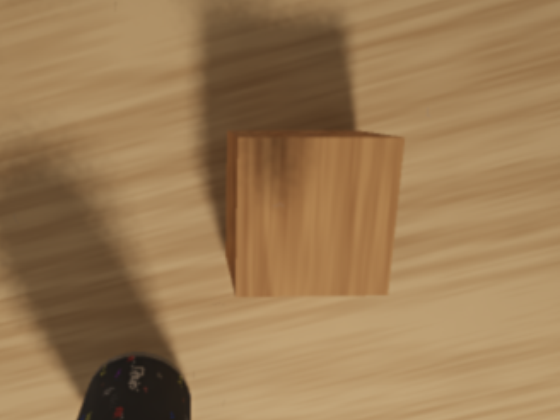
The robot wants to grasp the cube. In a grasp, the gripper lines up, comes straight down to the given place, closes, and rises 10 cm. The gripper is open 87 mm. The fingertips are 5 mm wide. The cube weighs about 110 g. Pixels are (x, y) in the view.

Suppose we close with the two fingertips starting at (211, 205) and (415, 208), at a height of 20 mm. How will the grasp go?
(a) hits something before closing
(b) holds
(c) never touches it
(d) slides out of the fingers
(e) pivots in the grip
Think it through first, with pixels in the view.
Way in: clear.
The fingers overlap it by 37 mm from their tips.
Width at the pads: 57 mm
Once gripped, the pads press on it head-on.
Weight: about 110 g
Center of mass: (301, 206), 2 mm horizontally from the middle of where it's gripped
The pads can hold that.
Answer: b
